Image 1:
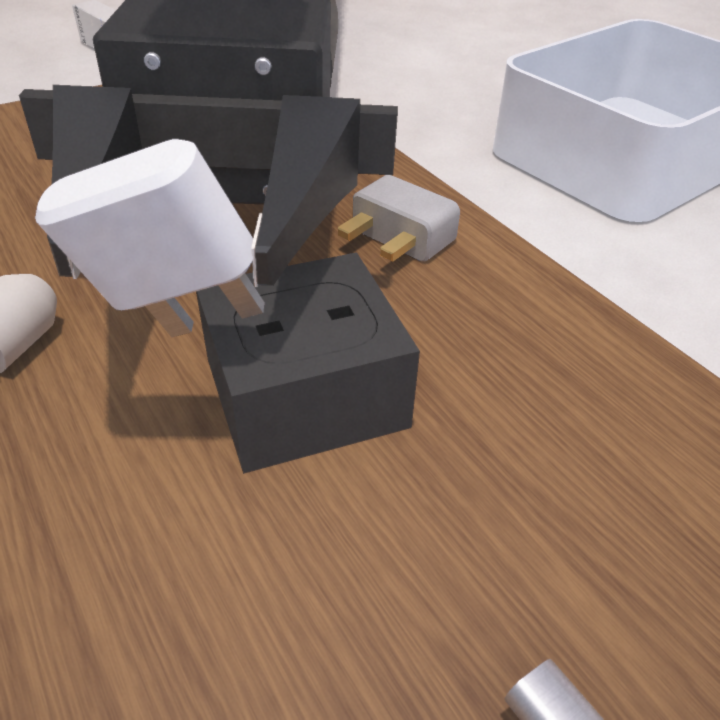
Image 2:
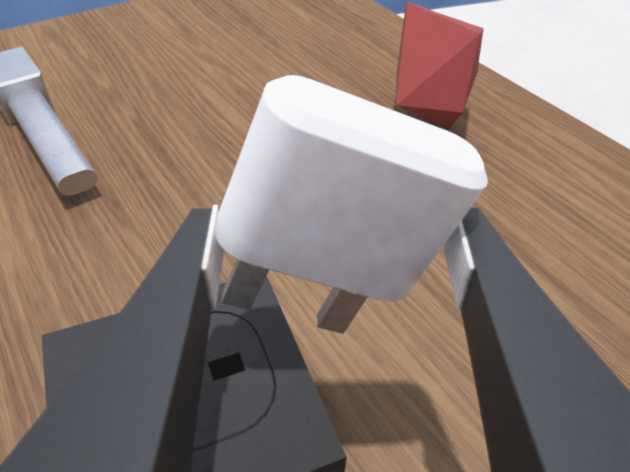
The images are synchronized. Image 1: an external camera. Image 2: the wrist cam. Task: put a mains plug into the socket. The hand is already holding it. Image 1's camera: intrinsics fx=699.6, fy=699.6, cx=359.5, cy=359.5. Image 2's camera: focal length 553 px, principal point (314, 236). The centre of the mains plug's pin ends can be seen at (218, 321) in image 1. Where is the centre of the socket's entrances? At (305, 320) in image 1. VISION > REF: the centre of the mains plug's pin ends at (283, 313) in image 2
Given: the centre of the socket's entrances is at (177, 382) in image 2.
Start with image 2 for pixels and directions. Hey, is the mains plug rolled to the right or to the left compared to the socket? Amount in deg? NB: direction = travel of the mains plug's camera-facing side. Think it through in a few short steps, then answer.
Across its tip, its midline runs from (221, 297) to (341, 328)
Matched to the socket, that would run from (223, 317) to (336, 310)
So it's rolled about 22° to the left
So: left, 22°
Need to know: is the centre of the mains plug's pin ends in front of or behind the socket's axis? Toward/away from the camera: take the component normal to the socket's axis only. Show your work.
Image 2: tip at (283, 313), socket at (177, 382)
Image 1: tip at (218, 321), socket at (305, 320)
Let g be the gap along the axis, d the offset away from image 2's camera, and s the offset to the right in image 2
s ≈ 25.1 mm
In image 2 it looks 5.8 mm out along the axis: 0.53 g + 0.83 d - 0.16 s = 5.8
In image 1 it looks 0.6 mm out along the axis: 0.77 g - 0.63 d - 0.09 s = 0.6
Solving: g = 8.8 mm, d = 6.2 mm
So: behind
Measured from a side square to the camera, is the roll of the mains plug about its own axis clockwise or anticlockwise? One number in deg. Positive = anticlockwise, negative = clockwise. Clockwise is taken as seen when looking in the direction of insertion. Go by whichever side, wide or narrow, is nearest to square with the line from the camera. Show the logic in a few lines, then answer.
Across its tip, its midline runs from (221, 297) to (341, 328)
Square to the camera, that would run from (227, 283) to (339, 344)
So it's rolled about 20° anticlockwise
So: 20
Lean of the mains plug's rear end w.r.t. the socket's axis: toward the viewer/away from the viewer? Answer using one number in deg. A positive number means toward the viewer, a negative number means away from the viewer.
-1
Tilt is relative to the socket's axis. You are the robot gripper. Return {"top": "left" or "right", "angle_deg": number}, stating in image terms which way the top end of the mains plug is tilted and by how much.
{"top": "right", "angle_deg": 22}
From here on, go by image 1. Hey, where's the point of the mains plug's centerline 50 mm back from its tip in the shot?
(109, 176)
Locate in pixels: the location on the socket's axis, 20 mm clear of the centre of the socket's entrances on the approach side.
(303, 264)
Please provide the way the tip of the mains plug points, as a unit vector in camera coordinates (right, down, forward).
[0.35, 0.61, 0.71]
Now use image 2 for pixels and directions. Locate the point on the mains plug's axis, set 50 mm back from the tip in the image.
(385, 125)
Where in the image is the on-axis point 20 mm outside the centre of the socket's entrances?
(160, 329)
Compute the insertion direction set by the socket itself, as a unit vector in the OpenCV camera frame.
[-0.01, 0.70, 0.71]
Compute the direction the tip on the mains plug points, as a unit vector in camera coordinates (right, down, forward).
[-0.38, 0.72, 0.58]
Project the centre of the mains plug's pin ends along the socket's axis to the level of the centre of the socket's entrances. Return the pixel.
(284, 336)
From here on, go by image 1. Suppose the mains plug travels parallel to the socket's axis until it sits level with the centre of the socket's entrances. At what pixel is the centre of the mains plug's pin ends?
(222, 345)
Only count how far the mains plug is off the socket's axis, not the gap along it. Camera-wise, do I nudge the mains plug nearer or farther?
farther
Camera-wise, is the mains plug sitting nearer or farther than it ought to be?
nearer
